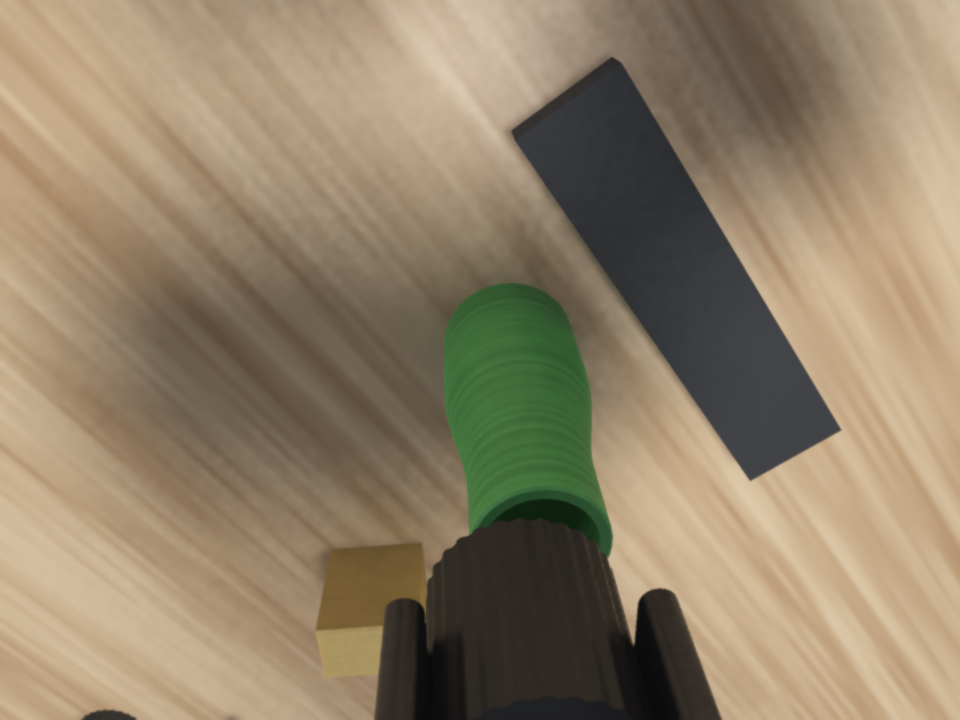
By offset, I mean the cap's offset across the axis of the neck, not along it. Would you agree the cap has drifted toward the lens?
Yes

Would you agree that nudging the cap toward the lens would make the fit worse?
Yes

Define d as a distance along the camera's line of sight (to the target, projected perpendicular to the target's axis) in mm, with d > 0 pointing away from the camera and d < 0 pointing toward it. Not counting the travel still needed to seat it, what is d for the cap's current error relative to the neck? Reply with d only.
-0.7

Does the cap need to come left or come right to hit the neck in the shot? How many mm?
Right, 4.2 mm

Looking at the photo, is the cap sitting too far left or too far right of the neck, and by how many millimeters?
Too far left, 4.2 mm
